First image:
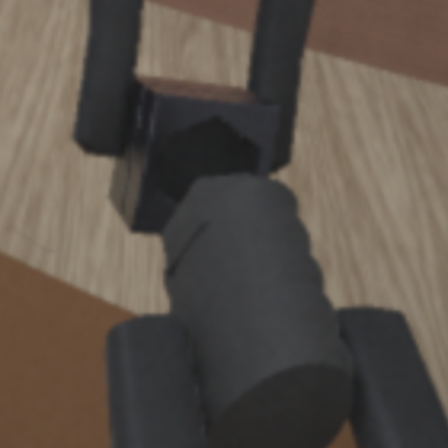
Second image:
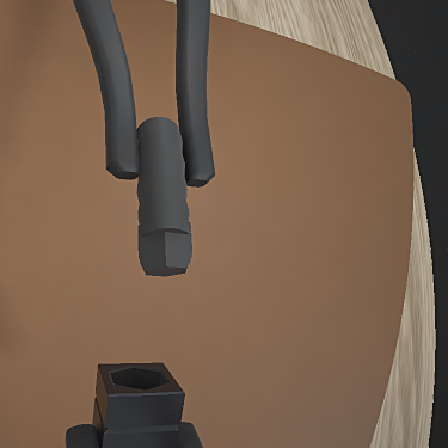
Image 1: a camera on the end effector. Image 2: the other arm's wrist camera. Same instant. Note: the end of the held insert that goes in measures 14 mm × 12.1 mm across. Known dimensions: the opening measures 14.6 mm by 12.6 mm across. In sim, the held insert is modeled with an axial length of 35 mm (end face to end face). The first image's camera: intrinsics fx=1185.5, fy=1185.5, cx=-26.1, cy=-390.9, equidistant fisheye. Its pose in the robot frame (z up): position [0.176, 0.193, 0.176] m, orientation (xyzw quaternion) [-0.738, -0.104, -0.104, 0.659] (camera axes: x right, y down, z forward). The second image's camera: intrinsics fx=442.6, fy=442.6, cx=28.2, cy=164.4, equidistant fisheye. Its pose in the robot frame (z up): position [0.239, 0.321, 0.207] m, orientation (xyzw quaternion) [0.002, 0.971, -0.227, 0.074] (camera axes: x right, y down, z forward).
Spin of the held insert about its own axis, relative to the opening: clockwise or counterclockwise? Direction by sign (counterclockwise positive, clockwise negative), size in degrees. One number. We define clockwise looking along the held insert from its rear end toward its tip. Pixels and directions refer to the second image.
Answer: -16
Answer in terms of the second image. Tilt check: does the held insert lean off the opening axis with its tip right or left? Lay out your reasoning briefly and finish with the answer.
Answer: Tip at (165,271)
30 mm back along its center line: (159,153)
If it were straight, that would be at (170,138)
The difference has a component of 10.9 px left
At about 4.14 px/mm, that's 10.9 / 4.14 = 2.6 mm
Its rear end leans asin(2.6 / 30) = 5° that way, so its tip points right
=> Right
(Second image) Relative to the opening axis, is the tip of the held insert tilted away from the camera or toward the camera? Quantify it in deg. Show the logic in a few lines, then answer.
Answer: If it were straight, the held insert would be seen about 81° from end-on
It's seen about 102° from end-on
Its rear end leans 102 - 81 = 21° away from the camera, so its tip points toward the camera
=> Toward, 21°
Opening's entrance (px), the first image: (207,171)
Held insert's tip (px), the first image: (222,210)
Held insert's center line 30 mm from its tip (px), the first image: (265,392)
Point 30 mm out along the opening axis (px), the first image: (268,223)
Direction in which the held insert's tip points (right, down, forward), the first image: [0.05, -0.10, 0.99]
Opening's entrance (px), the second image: (138,377)
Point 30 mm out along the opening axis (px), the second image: (149,252)
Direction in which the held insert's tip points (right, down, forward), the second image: [-0.06, 0.90, -0.44]
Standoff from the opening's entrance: 25.6 mm
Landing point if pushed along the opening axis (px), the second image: (156,376)
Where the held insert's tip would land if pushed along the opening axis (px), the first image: (177,167)
